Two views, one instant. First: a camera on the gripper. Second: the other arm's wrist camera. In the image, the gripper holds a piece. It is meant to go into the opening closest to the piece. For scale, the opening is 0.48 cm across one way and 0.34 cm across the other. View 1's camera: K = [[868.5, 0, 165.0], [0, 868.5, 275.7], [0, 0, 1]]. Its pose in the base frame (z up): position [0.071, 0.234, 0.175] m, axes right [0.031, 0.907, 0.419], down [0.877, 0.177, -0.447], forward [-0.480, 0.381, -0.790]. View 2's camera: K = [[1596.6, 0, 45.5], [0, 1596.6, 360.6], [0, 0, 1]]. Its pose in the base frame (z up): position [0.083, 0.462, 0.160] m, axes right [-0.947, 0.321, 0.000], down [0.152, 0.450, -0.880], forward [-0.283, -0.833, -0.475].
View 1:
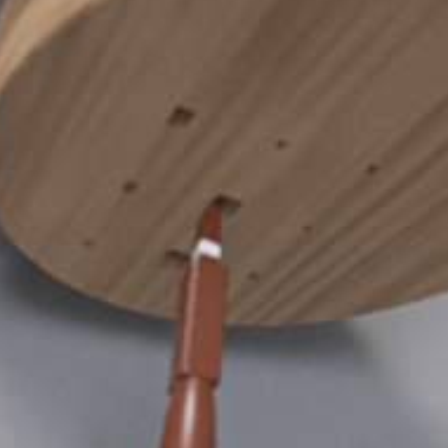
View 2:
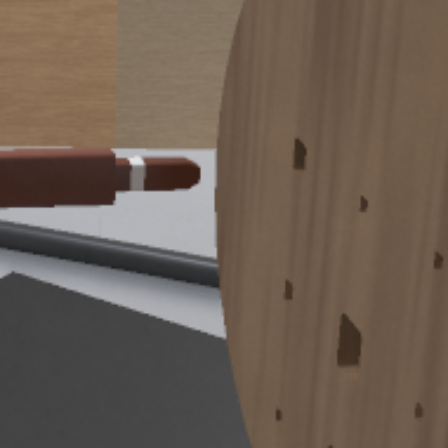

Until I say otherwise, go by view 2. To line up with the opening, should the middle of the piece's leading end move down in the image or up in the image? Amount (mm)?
Up, 0.5 mm
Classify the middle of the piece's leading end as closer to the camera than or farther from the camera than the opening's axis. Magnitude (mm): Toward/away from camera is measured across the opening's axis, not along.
Closer, 3.7 mm
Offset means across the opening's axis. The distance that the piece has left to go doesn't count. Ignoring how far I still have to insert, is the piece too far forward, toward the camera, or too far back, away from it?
It's too far forward.
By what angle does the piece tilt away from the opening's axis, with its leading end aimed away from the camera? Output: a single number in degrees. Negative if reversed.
-8
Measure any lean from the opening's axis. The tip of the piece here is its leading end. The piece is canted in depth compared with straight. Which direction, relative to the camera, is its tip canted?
Toward the camera
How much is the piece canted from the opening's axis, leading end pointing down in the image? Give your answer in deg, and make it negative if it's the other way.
6
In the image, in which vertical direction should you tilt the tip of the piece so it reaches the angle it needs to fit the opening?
Up
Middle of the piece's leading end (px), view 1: [210, 209]
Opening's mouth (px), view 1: [180, 117]
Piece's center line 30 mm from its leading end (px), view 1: [192, 397]
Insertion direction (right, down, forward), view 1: [-0.03, -0.88, 0.48]
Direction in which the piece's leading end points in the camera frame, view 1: [0.10, -0.82, 0.57]
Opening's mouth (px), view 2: [299, 157]
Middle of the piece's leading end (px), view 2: [198, 174]
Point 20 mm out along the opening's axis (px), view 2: [161, 175]
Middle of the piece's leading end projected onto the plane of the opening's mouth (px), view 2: [312, 159]
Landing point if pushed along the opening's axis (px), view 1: [204, 119]
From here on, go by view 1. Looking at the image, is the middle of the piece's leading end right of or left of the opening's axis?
Right
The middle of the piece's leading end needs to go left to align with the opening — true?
Yes
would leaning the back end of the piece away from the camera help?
yes
